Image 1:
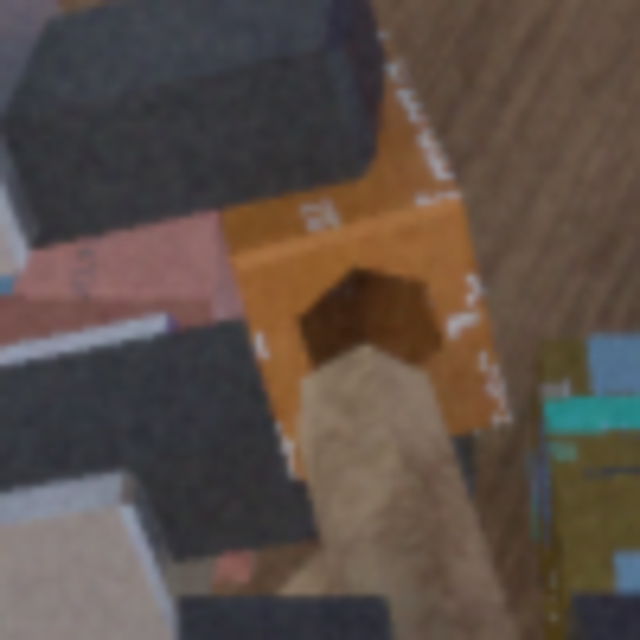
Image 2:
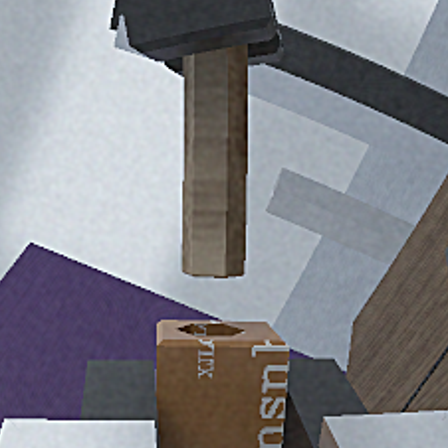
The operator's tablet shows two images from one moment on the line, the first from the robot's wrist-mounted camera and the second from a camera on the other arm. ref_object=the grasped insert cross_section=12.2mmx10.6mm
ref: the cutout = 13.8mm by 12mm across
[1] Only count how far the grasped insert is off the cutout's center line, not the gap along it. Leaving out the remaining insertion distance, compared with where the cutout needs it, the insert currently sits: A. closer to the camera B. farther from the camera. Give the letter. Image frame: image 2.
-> A
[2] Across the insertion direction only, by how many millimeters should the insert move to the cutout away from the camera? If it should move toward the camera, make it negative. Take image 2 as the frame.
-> +2.6 mm
